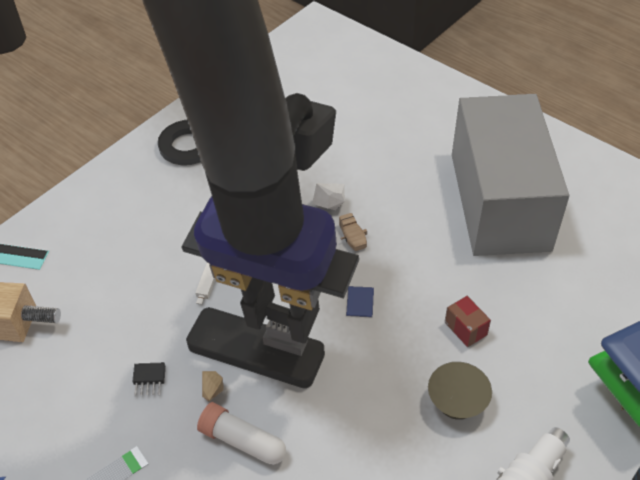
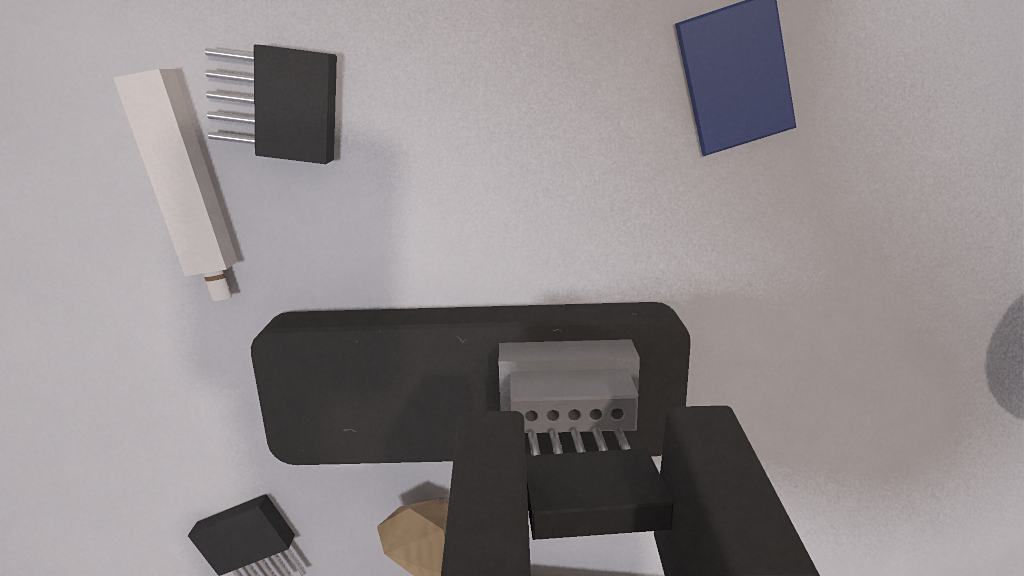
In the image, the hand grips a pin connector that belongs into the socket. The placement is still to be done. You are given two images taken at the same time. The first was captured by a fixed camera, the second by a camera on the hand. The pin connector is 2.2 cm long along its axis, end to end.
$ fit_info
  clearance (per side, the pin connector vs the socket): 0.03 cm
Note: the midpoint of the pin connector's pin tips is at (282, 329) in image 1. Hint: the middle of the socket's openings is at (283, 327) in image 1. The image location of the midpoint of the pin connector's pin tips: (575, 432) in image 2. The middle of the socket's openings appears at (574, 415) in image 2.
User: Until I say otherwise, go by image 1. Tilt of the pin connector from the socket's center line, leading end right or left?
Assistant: Left
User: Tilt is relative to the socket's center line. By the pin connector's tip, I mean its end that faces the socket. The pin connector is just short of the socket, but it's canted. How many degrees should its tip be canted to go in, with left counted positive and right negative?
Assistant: -3.6°
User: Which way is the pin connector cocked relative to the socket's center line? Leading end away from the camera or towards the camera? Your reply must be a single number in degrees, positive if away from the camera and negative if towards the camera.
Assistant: 1.6
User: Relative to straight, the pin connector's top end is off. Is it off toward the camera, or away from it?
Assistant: toward
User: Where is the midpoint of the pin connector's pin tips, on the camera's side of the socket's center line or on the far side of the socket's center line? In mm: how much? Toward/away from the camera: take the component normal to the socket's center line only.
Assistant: 2.2 mm to the camera's side
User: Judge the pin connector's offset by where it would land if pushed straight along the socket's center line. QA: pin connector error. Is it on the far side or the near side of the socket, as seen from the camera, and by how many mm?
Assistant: Near side, 2.2 mm
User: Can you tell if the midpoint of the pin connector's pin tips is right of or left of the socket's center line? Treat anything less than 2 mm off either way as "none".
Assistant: none
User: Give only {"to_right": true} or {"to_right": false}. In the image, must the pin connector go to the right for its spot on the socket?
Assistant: {"to_right": true}
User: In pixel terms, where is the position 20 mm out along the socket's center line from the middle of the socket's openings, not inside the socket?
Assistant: (282, 307)
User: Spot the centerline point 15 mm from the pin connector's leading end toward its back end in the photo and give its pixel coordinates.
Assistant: (282, 315)
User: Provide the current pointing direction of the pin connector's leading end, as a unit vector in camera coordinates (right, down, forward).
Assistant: [-0.04, 0.62, 0.78]
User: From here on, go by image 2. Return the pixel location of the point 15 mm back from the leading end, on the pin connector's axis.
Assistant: (593, 490)
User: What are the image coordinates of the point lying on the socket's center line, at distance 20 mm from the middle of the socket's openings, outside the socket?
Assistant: (589, 494)
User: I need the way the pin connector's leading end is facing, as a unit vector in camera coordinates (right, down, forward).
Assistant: [-0.07, -0.33, 0.94]
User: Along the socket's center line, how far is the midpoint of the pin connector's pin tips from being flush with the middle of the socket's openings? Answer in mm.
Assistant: 0.9 mm
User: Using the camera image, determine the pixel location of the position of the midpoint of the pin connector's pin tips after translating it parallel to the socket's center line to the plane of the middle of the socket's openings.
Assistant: (574, 428)
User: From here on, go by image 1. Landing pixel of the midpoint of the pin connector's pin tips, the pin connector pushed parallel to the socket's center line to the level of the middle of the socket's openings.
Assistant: (282, 330)
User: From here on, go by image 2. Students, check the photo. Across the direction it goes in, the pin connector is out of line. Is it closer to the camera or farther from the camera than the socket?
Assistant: Farther
